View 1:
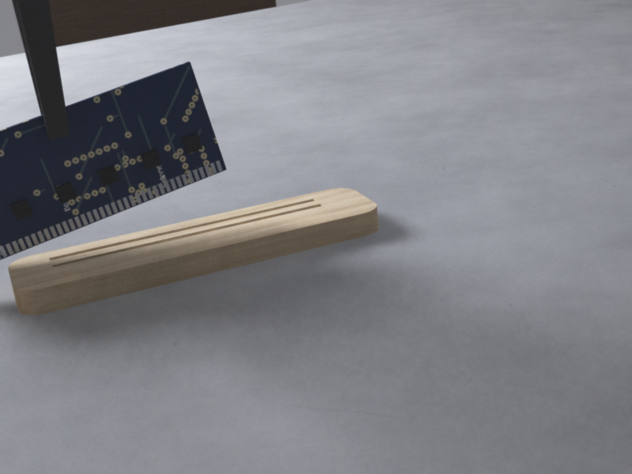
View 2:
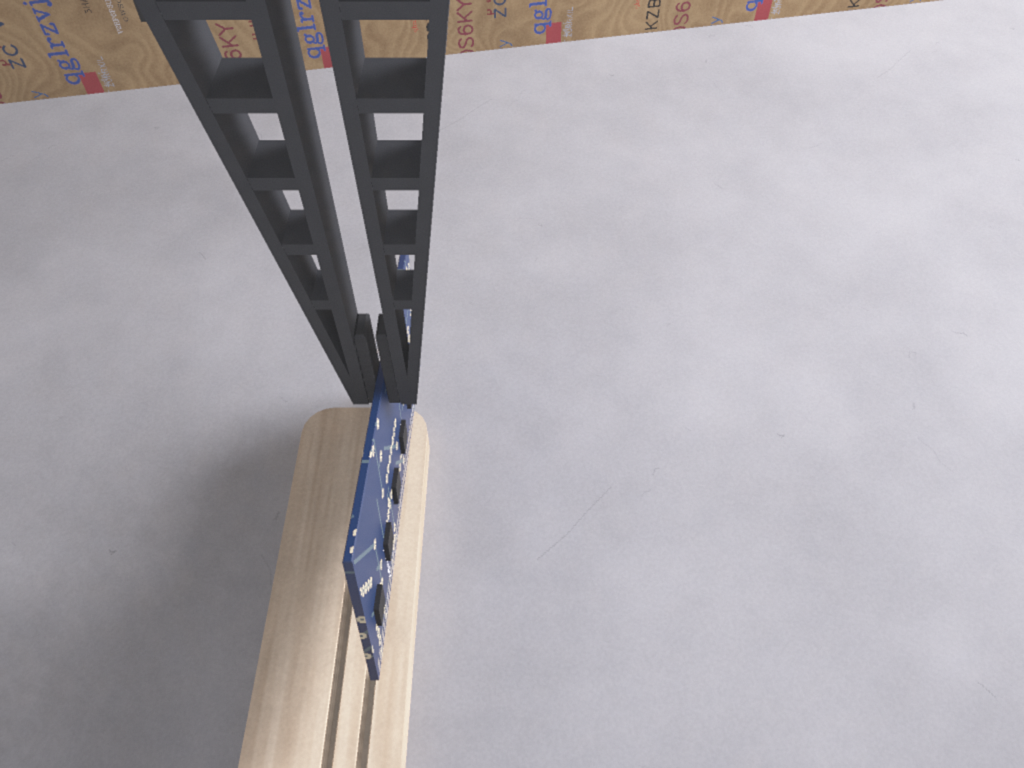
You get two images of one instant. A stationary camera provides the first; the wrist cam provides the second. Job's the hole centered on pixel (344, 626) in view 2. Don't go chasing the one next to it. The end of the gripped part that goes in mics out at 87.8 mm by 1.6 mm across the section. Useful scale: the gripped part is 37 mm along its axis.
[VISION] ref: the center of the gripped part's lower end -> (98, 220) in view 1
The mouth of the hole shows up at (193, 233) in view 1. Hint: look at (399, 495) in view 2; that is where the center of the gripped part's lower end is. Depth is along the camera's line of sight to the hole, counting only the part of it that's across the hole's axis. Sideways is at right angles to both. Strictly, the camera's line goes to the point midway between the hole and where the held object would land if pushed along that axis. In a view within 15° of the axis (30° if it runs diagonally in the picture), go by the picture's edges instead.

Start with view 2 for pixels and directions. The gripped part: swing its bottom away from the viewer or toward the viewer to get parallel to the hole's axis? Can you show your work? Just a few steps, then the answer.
If it were straight, the gripped part would be seen about 31° from end-on
It's seen about 40° from end-on
Its tail end leans 40 - 31 = 9° away from the viewer, so its bottom points toward the viewer
So: away
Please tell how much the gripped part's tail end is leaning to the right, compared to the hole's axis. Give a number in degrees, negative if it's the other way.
4
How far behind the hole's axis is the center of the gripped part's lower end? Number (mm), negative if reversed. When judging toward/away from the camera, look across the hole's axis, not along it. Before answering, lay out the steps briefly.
View 2: bottom at (399, 495), hole at (344, 626)
View 1: bottom at (98, 220), hole at (193, 233)
Let g be the gap along the axis, d the offset away from view 2's camera, and s the offset to the right in view 2
s ≈ 19.5 mm
In view 2 it looks 20.1 mm out along the axis: 0.4 g + 0.91 d - 0.12 s = 20.1
In view 1 it looks 9.0 mm out along the axis: 0.94 g - 0.18 d + 0.27 s = 9.0
Solving: g = 8.0 mm, d = 21.1 mm
So: 21.1
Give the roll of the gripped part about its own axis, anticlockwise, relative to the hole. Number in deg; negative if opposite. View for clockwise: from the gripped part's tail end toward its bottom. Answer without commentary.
0
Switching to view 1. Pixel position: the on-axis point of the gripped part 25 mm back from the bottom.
(69, 147)
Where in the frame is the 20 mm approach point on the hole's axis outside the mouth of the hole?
(183, 173)
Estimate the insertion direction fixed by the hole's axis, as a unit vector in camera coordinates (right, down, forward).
[0.11, 0.93, 0.35]
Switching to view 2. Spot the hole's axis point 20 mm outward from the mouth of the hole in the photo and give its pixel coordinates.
(327, 587)
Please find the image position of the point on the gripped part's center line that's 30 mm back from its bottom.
(385, 398)
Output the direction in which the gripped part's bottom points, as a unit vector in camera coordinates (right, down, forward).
[0.00, 0.74, 0.67]
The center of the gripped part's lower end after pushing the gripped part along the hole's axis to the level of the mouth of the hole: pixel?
(403, 512)
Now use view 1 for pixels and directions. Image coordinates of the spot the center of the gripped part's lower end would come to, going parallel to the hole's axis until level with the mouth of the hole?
(103, 243)
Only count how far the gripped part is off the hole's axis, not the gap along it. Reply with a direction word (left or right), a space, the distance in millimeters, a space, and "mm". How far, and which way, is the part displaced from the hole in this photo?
left 28.2 mm
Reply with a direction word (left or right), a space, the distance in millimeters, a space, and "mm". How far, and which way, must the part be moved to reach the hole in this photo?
right 28.2 mm
